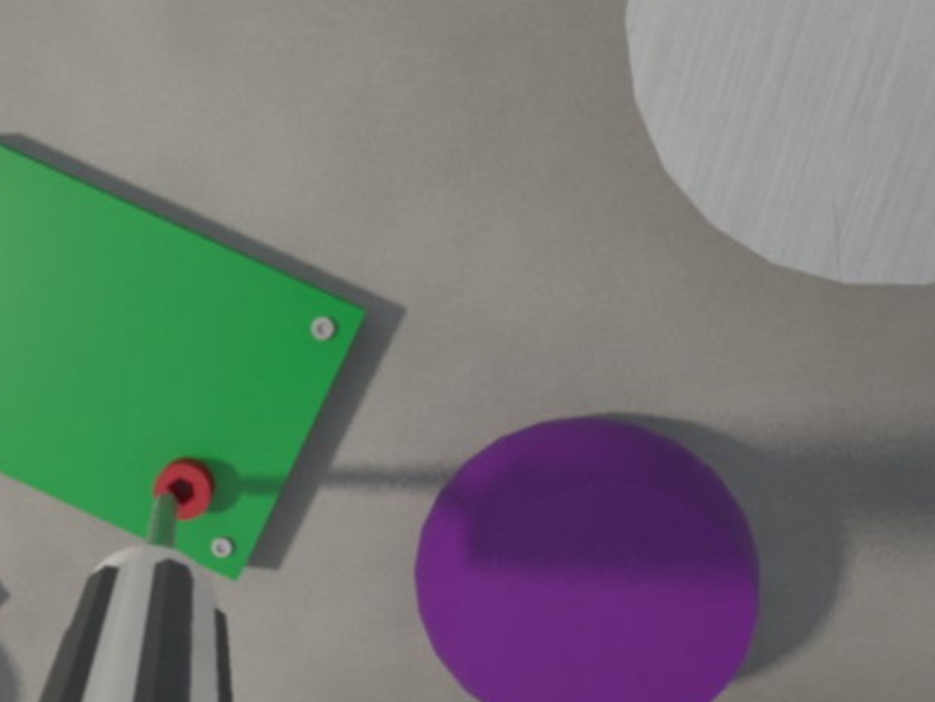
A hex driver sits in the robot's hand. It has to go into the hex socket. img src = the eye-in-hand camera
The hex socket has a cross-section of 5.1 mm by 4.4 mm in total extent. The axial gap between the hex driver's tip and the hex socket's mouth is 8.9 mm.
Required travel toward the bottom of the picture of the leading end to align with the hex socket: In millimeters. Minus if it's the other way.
0.5

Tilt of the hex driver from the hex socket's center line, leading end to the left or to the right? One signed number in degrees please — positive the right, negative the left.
-9

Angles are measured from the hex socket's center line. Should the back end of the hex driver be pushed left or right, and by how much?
Left, 9°

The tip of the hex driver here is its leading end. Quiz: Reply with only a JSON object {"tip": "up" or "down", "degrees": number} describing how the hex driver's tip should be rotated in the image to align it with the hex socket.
{"tip": "up", "degrees": 3}

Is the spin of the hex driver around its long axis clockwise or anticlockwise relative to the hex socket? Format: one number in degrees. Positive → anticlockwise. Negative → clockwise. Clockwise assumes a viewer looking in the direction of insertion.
22

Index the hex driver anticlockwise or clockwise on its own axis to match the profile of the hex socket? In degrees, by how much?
clockwise, 22°

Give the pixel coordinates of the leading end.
x=166, y=502

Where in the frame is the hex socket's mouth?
x=181, y=492

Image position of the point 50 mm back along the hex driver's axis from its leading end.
x=152, y=596

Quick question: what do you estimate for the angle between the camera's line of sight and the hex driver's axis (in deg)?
14°

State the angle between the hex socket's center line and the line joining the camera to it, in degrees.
19°

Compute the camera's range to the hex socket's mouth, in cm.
17.6 cm

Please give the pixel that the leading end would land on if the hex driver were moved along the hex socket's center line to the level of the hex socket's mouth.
x=175, y=489

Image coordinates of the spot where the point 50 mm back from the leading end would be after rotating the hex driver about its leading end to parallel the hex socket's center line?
x=88, y=611

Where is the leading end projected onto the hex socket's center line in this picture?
x=172, y=505
